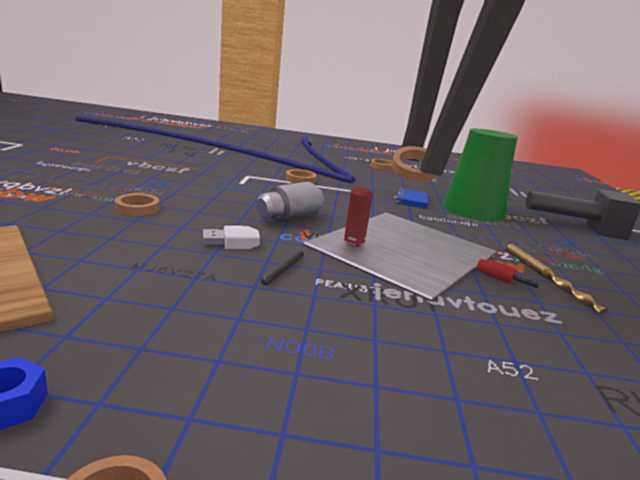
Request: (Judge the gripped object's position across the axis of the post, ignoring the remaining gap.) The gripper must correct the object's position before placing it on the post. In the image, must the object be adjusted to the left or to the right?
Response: To the left
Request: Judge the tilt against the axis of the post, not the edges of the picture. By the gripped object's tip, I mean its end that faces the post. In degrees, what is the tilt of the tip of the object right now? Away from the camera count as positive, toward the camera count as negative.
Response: +20°
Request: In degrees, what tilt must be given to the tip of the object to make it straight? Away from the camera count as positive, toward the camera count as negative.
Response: -20°
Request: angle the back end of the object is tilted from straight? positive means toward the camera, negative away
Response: +20°
